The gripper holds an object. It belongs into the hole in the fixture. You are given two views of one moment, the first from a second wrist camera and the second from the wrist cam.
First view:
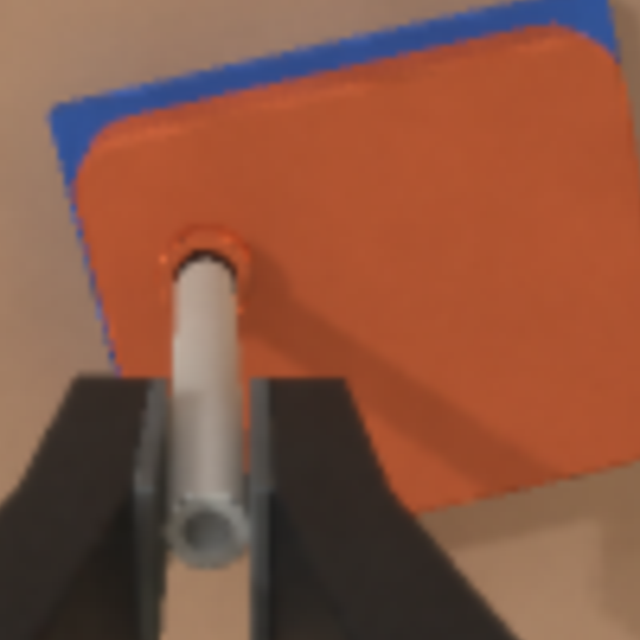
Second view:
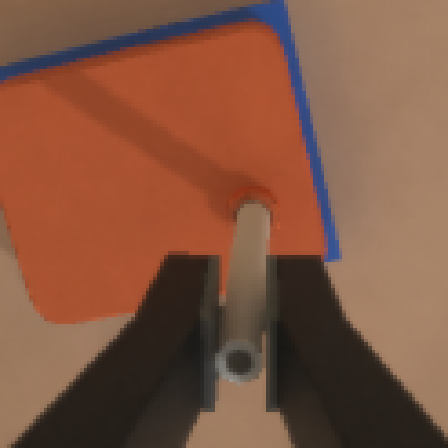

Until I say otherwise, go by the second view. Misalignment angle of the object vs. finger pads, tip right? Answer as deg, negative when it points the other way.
1

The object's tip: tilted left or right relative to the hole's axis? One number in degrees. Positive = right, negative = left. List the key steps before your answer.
Tip at (253, 217)
50 mm back along its center line: (244, 302)
If it were straight, that would be at (251, 303)
The difference has a component of 6.5 px left
At about 5.7 px/mm, that's 6.5 / 5.7 = 1.1 mm
Its back end leans asin(1.1 / 50) = 1° that way, so its tip points right
Answer: 1

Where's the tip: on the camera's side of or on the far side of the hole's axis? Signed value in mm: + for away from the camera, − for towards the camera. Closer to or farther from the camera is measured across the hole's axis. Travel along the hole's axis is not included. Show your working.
The second view: tip at (253, 217), hole at (253, 218)
The first view: tip at (205, 287), hole at (205, 280)
Let g be the gap along the axis, d the offset away from the second view's camera, and s the offset to the right in the second view
s ≈ 0.0 mm
In the second view it looks -0.2 mm out along the axis: 0.3 g + 0.95 d = -0.2
In the first view it looks 0.9 mm out along the axis: 0.28 g - 0.96 d + 0.05 s = 0.9
Solving: g = 1.2 mm, d = -0.6 mm
Answer: -0.6

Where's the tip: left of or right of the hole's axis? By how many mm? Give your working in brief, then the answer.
Tip at (253, 217), hole at (253, 218)
Gap along the axis ≈ 1.2 mm
Pushed straight in, it lands at (253, 215)
Its miss has a component of 0.1 px left
Scale that way ≈ 4.31 px/mm
Offset = 0.1 / 4.31 = 0.0 mm
Answer: 0.0 mm
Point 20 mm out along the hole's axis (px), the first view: (202, 327)
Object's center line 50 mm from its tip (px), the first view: (207, 431)
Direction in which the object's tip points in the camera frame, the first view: [-0.02, -0.20, 0.98]
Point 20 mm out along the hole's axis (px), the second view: (252, 247)
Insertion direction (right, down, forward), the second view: [0.00, -0.20, 0.98]
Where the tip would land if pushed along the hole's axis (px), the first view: (205, 285)
